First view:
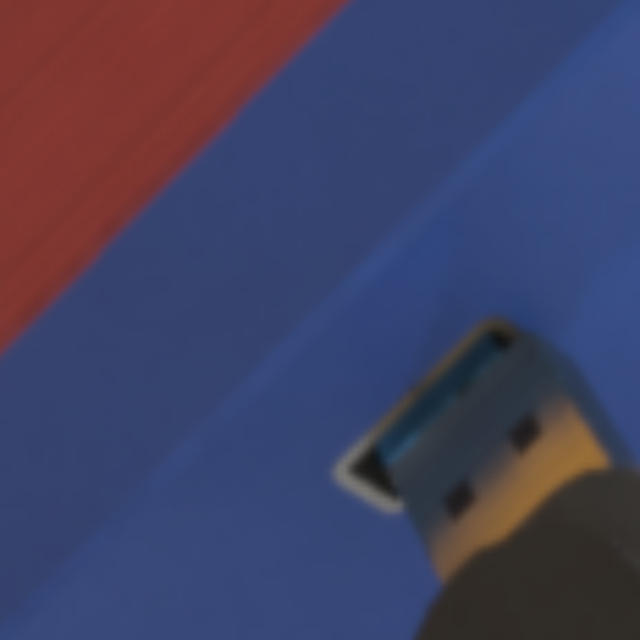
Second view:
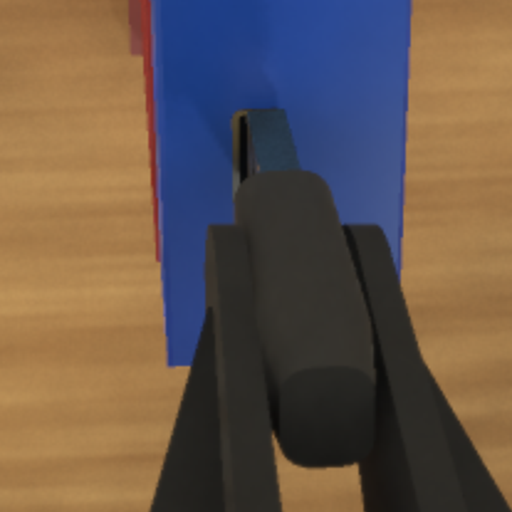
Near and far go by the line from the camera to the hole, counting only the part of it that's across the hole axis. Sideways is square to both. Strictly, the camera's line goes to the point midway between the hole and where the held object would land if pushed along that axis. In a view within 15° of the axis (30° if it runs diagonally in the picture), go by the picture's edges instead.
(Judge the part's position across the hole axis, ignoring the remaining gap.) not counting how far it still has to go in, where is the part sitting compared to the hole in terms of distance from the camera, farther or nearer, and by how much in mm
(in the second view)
nearer, 1.6 mm

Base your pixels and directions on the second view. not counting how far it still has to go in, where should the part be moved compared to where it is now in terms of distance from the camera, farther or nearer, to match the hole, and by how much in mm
farther, 1.6 mm

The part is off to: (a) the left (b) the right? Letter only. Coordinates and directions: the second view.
b

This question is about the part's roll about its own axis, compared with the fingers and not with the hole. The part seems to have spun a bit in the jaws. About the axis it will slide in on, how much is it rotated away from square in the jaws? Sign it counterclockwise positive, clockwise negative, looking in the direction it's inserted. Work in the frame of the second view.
3°

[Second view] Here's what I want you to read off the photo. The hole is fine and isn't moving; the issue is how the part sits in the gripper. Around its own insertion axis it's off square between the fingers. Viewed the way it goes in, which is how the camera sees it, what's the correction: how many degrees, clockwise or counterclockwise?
3 degrees clockwise

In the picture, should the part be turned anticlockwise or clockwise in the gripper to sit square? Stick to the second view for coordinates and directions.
clockwise
